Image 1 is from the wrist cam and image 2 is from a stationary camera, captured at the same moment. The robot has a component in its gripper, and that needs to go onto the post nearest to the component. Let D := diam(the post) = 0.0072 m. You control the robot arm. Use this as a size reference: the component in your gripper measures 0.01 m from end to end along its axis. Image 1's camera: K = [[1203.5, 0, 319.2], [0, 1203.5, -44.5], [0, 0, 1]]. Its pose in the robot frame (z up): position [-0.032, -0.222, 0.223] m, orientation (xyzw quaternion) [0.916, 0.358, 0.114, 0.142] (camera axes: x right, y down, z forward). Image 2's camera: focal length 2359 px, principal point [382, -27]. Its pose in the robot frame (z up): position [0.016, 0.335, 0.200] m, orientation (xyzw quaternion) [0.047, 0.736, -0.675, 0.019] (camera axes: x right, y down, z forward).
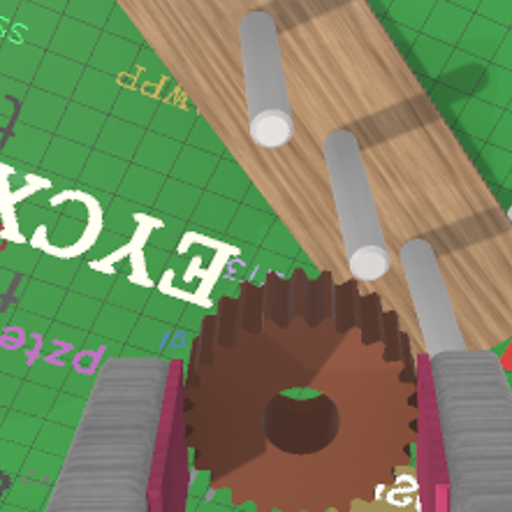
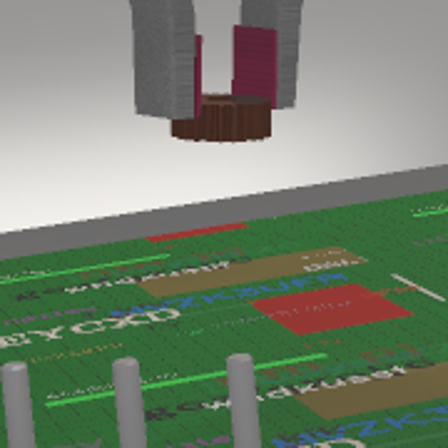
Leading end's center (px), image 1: [301, 368]
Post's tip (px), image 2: [238, 356]
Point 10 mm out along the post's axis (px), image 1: [276, 161]
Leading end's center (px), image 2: [220, 135]
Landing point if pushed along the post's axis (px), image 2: [242, 355]
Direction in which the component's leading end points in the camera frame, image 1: [-0.01, -0.28, 0.96]
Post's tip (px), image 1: [272, 131]

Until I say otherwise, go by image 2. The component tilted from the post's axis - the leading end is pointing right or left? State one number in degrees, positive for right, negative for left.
-7
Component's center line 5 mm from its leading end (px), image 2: [220, 116]

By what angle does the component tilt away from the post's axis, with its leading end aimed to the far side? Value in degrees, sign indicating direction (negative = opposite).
-1
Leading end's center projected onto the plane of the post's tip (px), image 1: [267, 128]
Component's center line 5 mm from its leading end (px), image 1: [301, 394]
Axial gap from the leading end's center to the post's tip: 59 mm

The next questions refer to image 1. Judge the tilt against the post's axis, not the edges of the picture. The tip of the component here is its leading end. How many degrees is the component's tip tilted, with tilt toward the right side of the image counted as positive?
5°

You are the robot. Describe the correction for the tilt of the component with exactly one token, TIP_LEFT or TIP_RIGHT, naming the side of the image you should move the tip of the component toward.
TIP_LEFT
